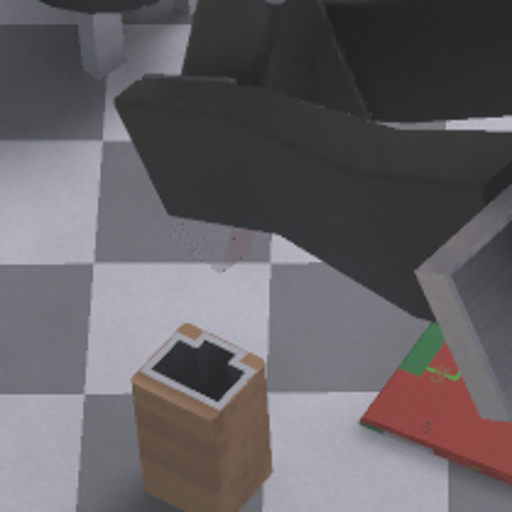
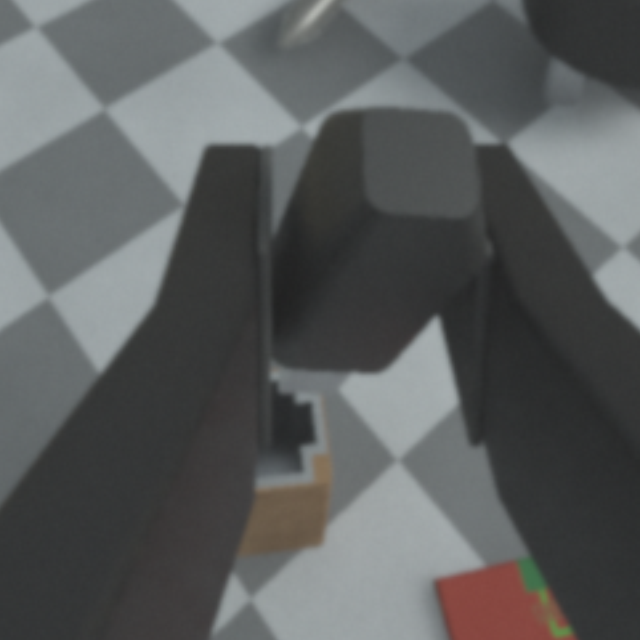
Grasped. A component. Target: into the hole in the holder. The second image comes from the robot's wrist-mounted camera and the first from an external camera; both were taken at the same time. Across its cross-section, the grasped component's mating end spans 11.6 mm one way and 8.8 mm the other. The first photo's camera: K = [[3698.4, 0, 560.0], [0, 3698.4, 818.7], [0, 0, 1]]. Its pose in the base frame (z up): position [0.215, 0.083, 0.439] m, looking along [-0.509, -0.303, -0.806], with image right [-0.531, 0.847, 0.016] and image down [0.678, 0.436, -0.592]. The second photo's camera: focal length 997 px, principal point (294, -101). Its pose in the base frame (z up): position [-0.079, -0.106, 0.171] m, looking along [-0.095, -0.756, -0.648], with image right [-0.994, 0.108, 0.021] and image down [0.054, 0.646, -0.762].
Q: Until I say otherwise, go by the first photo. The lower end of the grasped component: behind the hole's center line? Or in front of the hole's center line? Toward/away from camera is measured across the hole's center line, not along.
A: behind
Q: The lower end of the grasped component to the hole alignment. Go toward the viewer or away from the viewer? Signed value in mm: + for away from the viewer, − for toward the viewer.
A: -2.9
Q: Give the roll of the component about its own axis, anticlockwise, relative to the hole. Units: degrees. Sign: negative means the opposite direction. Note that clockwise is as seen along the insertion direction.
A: -5.5
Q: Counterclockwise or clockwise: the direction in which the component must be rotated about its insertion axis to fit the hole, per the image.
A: counterclockwise
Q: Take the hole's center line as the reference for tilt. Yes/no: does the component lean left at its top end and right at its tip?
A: no
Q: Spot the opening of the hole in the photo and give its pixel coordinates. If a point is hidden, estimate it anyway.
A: (198, 371)
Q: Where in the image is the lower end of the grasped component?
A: (204, 241)
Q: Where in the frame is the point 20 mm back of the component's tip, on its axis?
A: (229, 143)
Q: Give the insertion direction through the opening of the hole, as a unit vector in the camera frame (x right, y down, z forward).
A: [-0.02, 0.59, 0.81]
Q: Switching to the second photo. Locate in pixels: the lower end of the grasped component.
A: (306, 341)
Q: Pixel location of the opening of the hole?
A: (272, 426)
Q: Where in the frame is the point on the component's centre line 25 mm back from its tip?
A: (349, 271)
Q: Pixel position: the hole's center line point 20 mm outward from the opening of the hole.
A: (273, 358)
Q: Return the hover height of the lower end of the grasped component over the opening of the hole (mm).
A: 24.0
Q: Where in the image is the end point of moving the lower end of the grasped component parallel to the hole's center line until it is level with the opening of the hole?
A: (301, 425)
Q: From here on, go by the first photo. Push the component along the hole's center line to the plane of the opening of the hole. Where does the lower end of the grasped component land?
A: (214, 355)
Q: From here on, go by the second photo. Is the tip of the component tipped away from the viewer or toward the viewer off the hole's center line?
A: away
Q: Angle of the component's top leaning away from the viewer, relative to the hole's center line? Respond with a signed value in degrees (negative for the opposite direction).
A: -10.1
